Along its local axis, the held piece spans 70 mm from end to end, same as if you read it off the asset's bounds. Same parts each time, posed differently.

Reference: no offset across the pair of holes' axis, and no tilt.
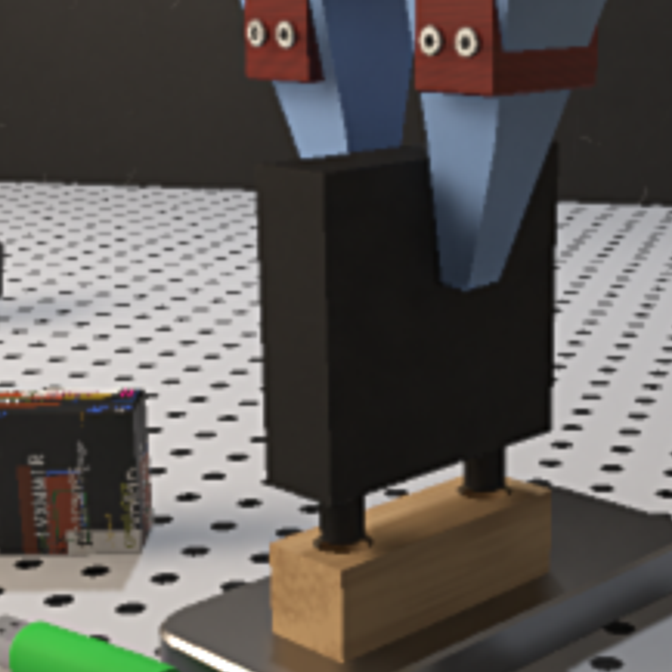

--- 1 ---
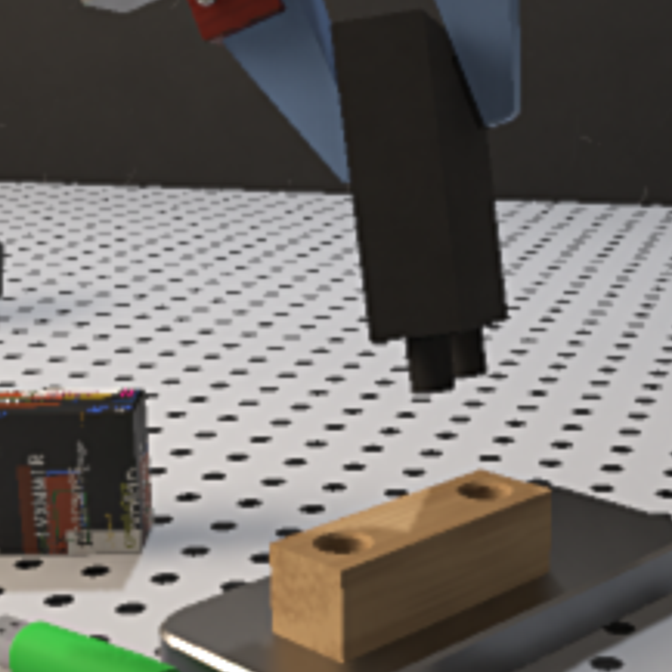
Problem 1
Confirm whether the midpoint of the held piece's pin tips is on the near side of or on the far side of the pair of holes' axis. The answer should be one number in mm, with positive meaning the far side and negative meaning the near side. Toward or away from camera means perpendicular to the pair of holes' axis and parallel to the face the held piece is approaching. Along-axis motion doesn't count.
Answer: 20
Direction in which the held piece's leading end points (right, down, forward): [0.12, 0.99, 0.08]
